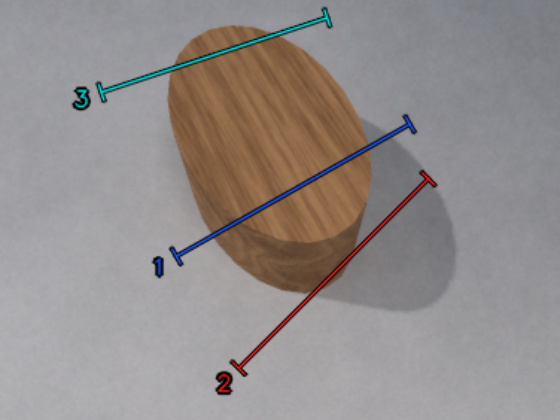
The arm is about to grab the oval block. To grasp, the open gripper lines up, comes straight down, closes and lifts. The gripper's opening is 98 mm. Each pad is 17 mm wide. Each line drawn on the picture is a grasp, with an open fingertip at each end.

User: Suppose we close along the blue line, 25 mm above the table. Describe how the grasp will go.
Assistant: It's held firmly, and lifts cleanly.
